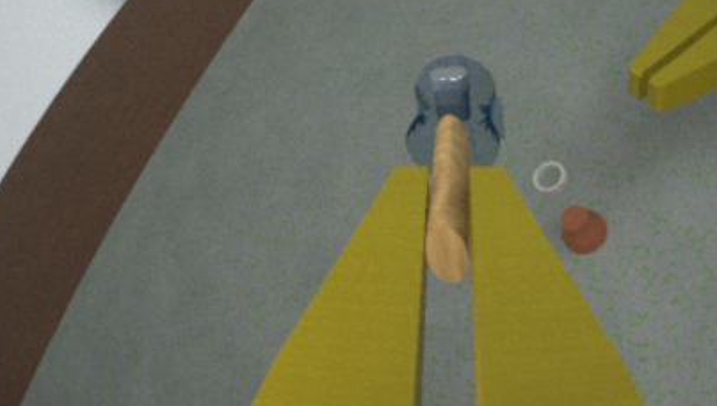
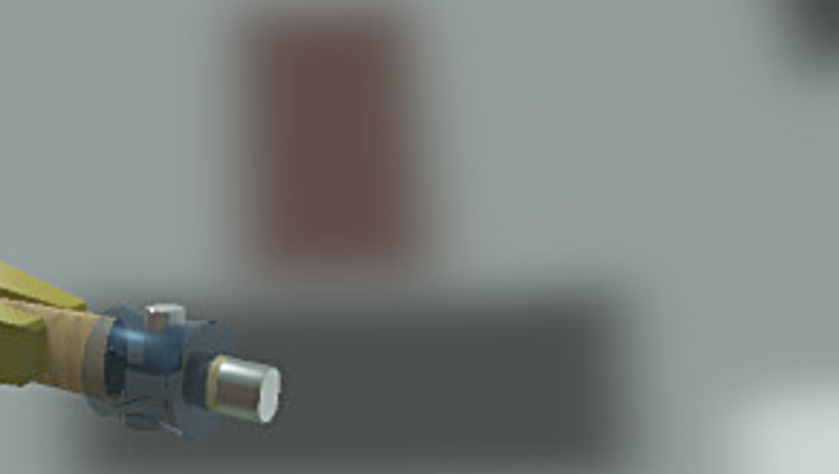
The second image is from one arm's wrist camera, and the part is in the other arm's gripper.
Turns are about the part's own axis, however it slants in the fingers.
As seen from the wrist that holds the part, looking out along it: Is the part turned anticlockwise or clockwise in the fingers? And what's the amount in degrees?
anticlockwise, 7°
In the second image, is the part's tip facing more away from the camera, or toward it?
toward
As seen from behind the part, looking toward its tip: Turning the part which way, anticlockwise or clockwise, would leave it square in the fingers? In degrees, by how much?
clockwise, 7°
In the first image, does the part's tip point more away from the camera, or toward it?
away
